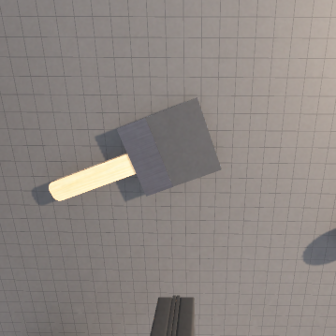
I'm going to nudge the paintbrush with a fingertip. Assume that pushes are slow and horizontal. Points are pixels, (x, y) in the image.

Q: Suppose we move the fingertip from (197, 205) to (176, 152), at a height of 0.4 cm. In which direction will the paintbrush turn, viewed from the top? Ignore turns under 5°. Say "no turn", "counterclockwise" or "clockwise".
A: counterclockwise
